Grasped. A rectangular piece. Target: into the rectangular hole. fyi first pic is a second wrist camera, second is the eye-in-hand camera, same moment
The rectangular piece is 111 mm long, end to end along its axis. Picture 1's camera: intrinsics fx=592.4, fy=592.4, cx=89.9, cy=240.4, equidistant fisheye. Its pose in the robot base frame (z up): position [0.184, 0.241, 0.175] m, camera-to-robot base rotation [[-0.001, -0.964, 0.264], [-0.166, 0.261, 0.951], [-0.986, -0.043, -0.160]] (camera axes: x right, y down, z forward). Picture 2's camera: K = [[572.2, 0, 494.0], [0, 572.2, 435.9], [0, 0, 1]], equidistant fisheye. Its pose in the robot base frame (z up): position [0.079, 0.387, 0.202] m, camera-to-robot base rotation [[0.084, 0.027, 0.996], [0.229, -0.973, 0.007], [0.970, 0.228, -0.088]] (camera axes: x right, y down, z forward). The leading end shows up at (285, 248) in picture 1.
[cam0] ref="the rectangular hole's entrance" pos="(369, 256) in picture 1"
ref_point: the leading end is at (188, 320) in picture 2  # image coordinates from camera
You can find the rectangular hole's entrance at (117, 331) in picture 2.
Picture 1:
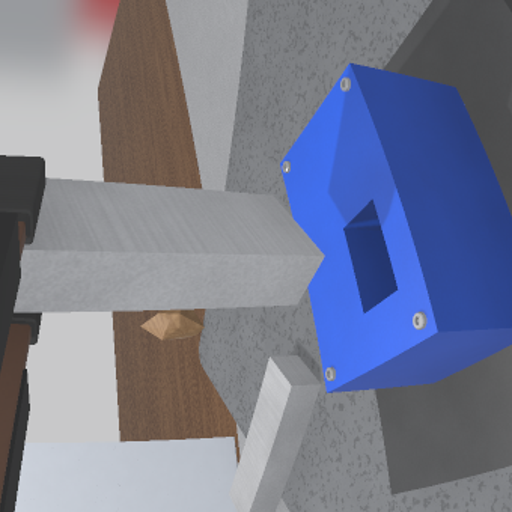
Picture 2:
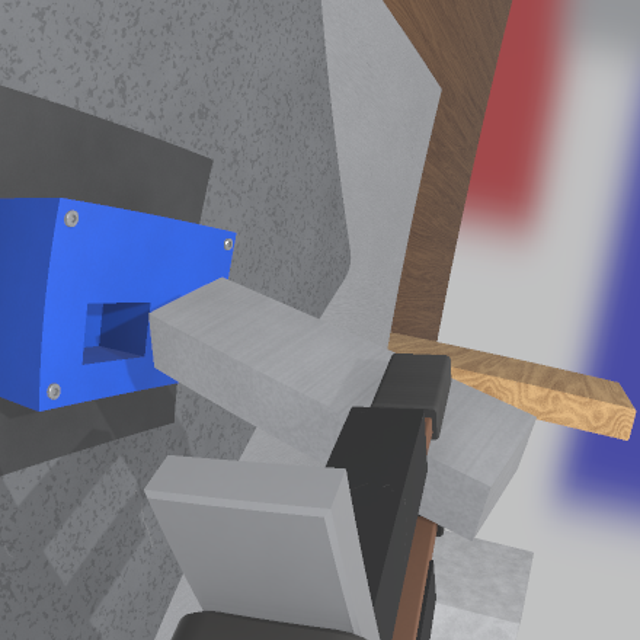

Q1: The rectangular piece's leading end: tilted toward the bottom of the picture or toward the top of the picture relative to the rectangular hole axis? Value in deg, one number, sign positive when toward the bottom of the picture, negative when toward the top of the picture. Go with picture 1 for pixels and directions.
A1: -1
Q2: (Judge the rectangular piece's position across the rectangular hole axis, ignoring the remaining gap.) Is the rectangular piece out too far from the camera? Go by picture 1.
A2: Yes
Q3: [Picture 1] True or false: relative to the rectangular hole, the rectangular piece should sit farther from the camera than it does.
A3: False
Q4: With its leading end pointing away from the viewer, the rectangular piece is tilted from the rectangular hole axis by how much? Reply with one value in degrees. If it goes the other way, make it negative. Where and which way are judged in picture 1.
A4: 12
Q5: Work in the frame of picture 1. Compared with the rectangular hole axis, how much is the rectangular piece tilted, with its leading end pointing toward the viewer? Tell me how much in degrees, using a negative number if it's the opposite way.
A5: -12
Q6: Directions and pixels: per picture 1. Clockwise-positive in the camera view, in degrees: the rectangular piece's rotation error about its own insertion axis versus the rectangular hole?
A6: -25°
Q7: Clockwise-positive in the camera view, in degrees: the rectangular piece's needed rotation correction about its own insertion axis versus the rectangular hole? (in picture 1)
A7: 25°
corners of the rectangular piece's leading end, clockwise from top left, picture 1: (272, 195), (325, 255), (296, 304), (250, 242)
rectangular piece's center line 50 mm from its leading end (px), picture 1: (144, 244)
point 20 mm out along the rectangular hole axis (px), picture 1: (317, 254)
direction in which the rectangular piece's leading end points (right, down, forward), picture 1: [0.93, 0.03, 0.37]
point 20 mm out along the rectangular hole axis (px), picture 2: (159, 340)
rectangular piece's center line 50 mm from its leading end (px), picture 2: (307, 380)
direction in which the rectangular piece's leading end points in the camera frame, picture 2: [-0.89, -0.42, 0.16]
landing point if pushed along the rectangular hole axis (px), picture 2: (131, 310)
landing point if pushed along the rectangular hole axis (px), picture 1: (353, 251)
